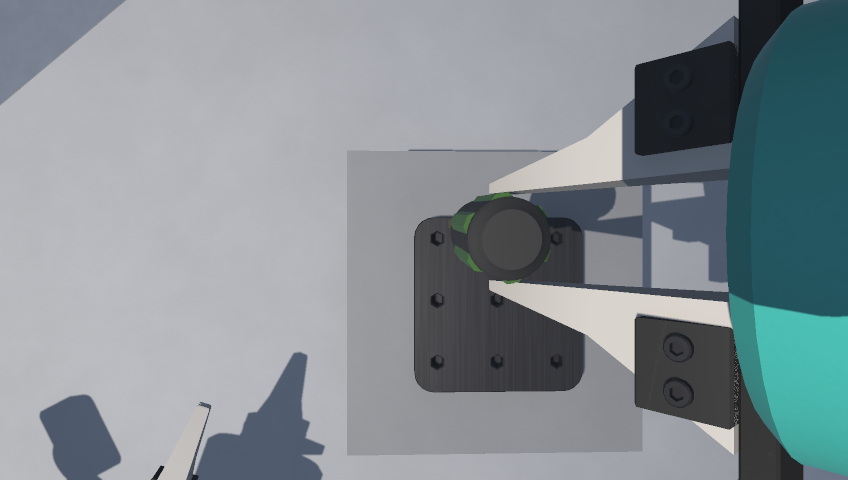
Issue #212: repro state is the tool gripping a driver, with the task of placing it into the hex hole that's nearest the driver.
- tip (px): [453, 223]
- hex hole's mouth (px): [437, 238]
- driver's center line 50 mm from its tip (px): [468, 227]
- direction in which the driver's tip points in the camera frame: [-0.06, -0.06, 1.00]
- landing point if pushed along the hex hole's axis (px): [450, 224]
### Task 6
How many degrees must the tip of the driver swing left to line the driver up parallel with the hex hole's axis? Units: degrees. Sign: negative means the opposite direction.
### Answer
-1
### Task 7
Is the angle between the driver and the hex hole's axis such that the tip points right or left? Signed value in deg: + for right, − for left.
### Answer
-1
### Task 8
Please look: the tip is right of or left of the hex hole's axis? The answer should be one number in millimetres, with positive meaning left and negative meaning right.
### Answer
-6.5
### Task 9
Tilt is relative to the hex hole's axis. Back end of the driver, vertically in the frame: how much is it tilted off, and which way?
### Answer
4°, down
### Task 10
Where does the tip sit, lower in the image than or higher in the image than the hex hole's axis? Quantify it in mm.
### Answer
higher, 6.9 mm
